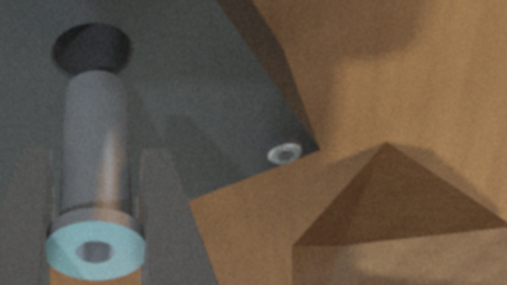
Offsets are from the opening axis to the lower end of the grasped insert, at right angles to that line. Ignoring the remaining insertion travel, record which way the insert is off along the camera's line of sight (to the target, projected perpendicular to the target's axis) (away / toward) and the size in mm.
Away, 5.9 mm
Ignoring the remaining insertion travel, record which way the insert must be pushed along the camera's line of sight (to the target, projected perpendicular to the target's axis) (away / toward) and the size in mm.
Toward, 5.9 mm
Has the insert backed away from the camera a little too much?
Yes
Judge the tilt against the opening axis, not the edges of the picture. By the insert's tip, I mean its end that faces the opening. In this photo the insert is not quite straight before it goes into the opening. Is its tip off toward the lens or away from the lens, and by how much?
Away from the lens, 5°
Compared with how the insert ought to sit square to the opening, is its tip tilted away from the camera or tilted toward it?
Away from the camera
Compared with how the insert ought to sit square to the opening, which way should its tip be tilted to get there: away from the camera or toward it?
Toward it
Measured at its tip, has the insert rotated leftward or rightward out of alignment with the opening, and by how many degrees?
Rightward, 4°
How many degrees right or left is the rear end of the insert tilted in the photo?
4° left.
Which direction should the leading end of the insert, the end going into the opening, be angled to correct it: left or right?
left
